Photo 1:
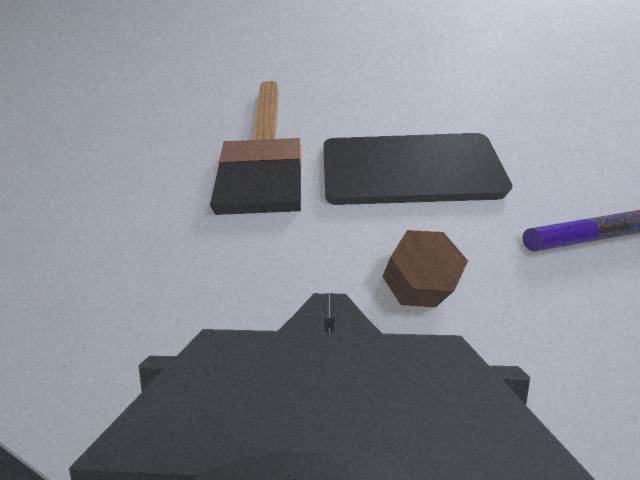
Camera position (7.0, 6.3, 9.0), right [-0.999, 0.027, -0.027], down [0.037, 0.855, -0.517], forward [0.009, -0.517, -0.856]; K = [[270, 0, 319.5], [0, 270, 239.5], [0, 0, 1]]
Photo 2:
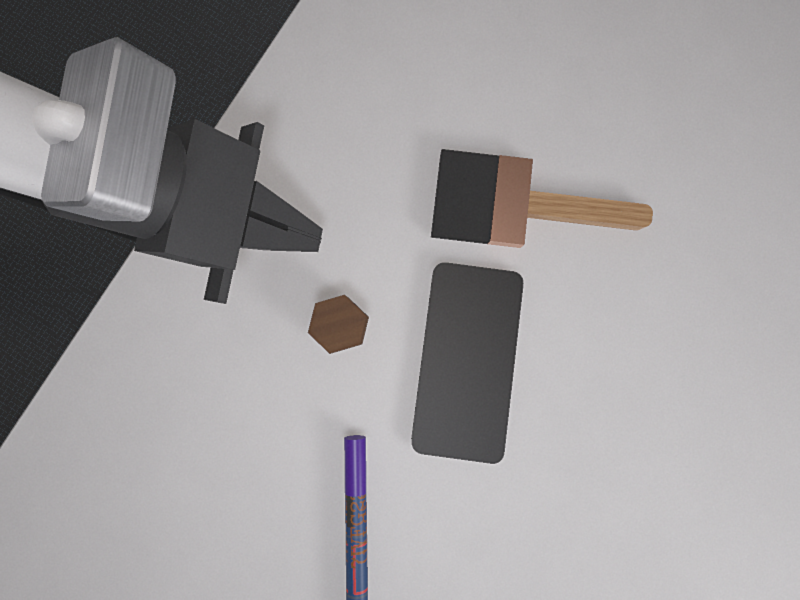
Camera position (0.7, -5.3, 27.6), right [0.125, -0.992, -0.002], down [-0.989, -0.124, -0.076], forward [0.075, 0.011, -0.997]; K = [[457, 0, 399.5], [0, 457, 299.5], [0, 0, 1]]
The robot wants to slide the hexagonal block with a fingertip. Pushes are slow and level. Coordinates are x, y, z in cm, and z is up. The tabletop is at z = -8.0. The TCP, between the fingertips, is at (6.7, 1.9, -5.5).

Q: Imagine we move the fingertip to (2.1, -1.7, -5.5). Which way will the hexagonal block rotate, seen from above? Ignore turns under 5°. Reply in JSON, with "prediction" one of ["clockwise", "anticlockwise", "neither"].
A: {"prediction": "clockwise"}
